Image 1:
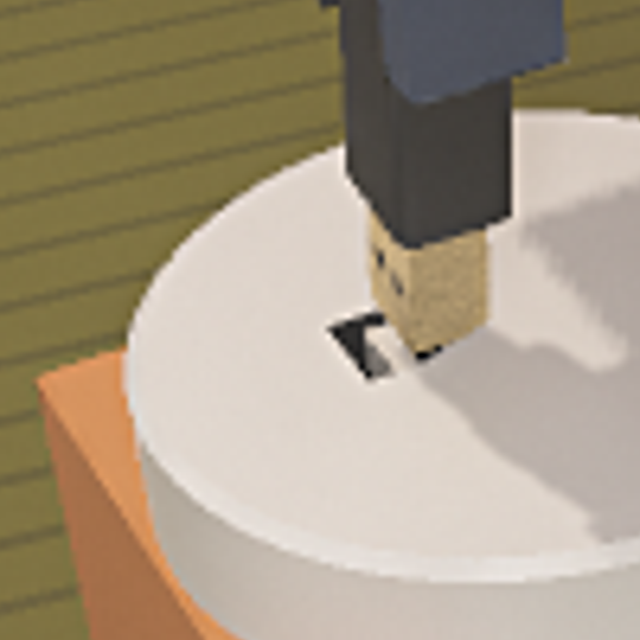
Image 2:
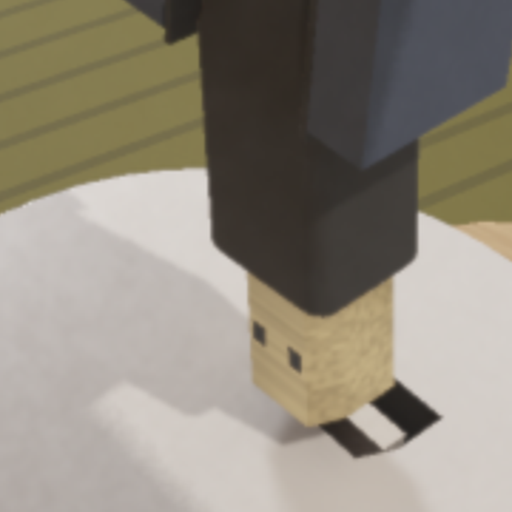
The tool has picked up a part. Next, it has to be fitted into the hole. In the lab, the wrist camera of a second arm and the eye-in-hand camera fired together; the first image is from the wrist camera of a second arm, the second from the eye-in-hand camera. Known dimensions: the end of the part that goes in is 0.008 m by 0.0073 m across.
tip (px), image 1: (432, 314)
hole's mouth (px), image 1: (391, 339)
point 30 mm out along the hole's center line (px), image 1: (350, 18)
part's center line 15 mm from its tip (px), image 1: (428, 166)
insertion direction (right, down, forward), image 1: [0.01, 0.72, 0.69]
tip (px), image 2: (316, 382)
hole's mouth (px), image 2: (362, 405)
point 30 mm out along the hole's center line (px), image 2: (408, 77)
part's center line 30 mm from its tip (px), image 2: (306, 28)
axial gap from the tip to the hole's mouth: 2.7 mm
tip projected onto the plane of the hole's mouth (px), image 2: (313, 407)
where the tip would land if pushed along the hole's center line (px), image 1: (435, 341)
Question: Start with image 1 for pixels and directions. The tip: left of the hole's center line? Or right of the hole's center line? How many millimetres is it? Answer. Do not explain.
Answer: right, 3.5 mm
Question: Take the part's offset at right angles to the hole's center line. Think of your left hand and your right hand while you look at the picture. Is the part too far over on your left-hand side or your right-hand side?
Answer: It's too far over on the right-hand side.
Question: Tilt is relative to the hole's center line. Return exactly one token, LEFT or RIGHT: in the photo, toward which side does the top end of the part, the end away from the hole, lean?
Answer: RIGHT
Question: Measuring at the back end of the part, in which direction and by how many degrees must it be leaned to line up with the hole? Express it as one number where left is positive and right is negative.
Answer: +4°
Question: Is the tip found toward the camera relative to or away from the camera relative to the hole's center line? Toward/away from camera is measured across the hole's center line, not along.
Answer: toward
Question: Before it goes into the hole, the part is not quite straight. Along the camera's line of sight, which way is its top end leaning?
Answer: Toward the camera
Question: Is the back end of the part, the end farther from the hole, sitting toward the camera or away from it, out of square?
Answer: Toward the camera
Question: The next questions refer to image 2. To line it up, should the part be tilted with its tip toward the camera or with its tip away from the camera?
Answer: Tilt it 2° with its tip away from the camera.
